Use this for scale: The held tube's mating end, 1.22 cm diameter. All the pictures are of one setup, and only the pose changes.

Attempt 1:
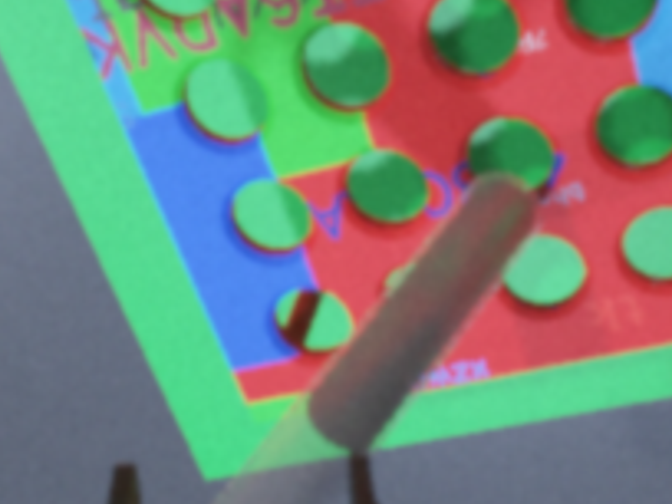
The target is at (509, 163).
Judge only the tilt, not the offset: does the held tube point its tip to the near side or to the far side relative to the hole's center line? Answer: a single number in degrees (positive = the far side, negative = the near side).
-12

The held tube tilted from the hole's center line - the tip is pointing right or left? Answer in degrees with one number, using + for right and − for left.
18
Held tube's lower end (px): (507, 204)

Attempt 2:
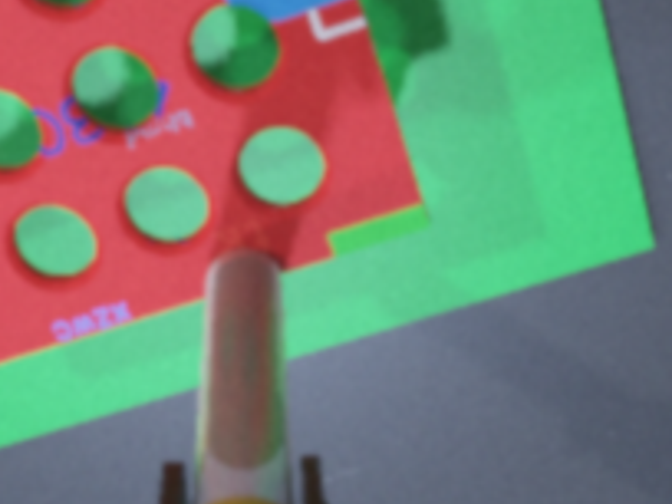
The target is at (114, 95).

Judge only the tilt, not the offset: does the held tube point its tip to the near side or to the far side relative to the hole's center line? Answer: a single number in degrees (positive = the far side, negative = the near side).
4

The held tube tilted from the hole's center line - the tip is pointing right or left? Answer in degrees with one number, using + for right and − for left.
-2
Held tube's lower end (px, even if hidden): (244, 282)

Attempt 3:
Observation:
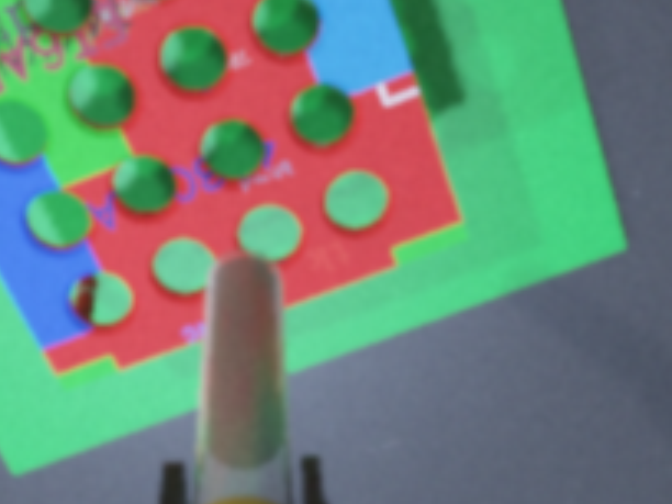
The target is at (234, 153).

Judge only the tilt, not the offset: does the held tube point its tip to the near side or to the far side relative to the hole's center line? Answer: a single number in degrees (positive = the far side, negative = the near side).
2

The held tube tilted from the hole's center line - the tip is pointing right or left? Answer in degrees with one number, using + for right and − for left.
1
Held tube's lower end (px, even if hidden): (244, 282)

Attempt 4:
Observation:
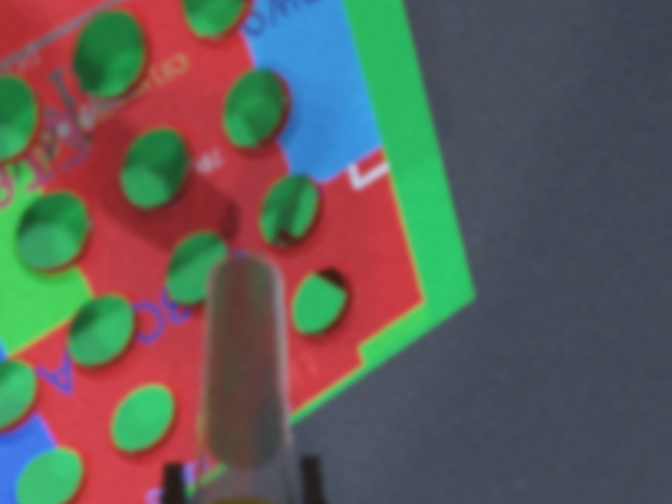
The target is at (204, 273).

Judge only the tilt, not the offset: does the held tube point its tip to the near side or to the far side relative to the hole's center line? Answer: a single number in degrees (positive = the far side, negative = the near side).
26

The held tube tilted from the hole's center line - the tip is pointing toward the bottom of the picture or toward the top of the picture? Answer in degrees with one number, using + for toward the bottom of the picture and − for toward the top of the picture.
-19
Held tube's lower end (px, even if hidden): (244, 282)

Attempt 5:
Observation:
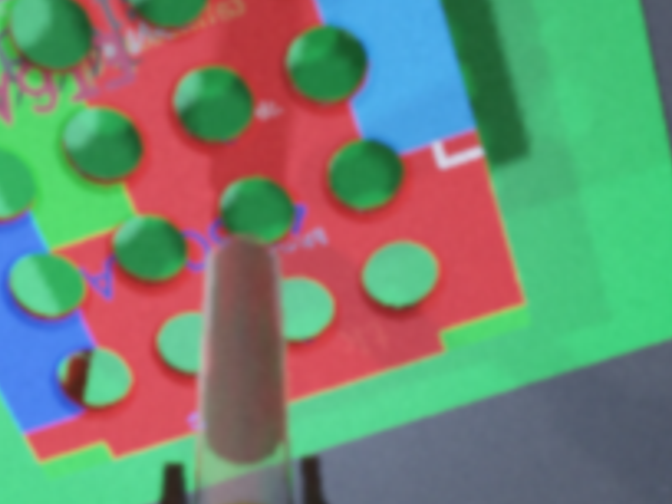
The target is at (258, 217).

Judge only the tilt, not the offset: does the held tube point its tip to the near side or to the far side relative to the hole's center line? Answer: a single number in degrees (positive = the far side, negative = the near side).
0

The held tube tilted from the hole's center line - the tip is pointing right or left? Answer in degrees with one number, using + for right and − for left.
0
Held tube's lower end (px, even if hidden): (243, 266)

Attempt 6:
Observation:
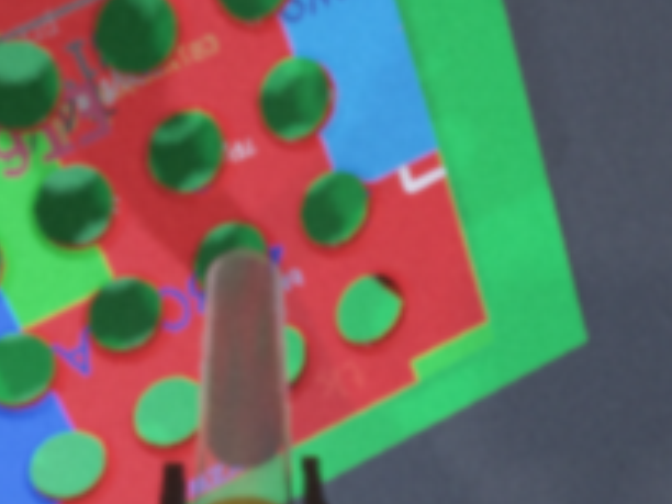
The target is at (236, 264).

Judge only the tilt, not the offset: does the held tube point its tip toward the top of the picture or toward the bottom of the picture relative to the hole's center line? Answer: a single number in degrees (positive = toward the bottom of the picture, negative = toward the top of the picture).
-4

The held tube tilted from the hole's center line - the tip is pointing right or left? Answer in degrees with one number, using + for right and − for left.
20
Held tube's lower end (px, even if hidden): (244, 282)

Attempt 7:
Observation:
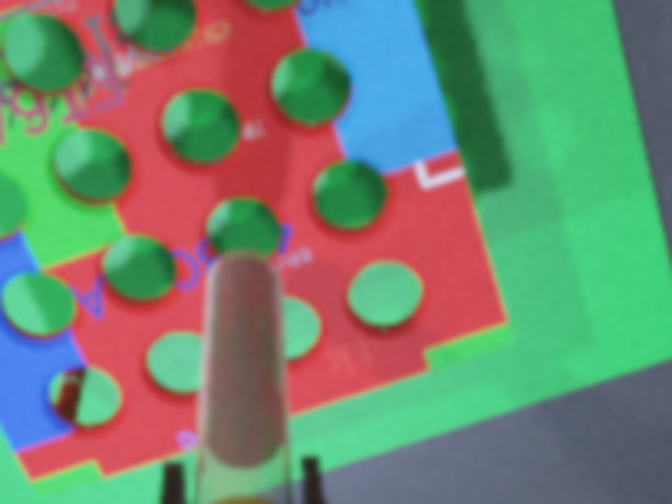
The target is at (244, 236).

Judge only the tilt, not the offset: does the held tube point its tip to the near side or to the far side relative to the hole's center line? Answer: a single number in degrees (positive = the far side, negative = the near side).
0

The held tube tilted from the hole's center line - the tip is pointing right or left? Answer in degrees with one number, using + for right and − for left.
0
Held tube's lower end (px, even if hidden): (244, 282)

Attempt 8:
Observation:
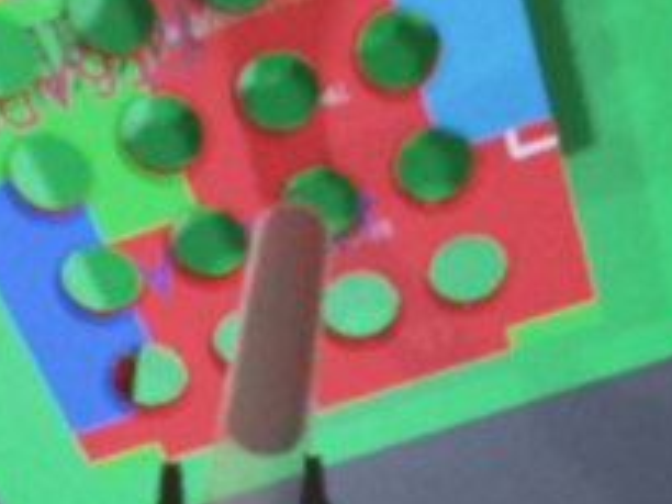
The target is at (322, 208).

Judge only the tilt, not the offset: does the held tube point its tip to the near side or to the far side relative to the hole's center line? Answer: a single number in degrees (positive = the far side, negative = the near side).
-5

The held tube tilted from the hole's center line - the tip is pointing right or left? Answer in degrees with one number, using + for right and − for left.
7
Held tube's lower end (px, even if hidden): (295, 230)
